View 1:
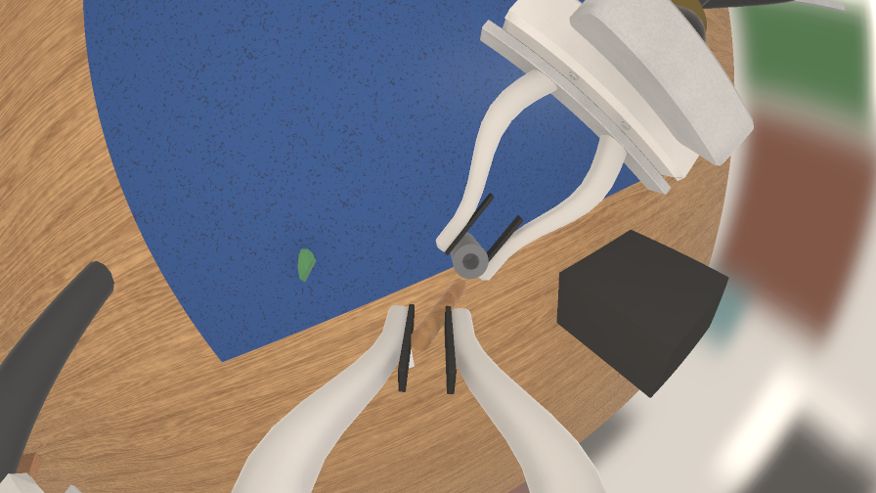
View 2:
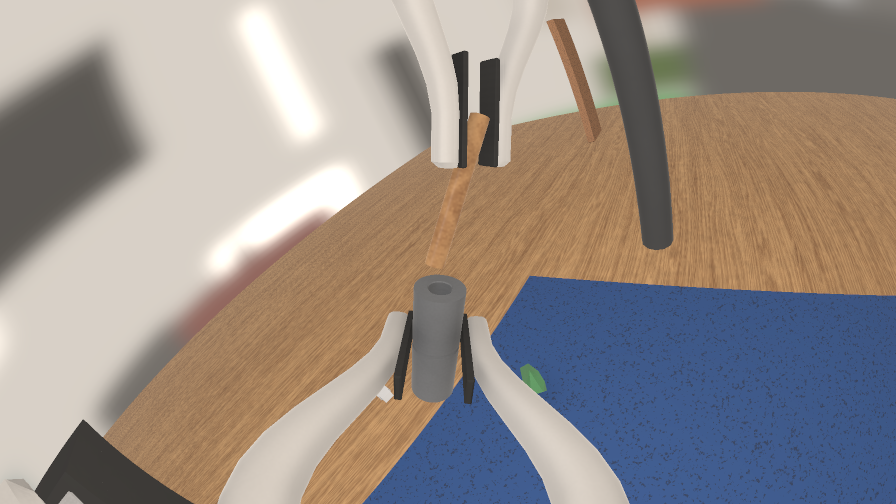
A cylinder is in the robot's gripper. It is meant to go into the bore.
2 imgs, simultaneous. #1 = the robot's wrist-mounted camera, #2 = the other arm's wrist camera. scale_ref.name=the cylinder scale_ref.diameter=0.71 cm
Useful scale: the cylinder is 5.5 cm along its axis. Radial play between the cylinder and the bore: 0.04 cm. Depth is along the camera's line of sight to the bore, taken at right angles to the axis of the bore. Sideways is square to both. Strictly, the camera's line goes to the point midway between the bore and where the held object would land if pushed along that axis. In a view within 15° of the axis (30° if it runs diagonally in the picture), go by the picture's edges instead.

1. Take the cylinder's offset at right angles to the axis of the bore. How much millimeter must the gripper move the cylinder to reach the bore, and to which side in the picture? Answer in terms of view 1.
9 mm to the right
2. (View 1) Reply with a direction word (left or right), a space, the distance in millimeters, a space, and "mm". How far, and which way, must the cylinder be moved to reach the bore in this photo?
right 9 mm
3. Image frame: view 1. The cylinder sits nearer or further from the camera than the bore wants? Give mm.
Further, 9 mm.
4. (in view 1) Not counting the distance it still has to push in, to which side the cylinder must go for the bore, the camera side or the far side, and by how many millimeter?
To the camera side, 9 mm.
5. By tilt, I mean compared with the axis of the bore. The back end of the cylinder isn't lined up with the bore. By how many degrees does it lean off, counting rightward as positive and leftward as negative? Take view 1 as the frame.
-18°
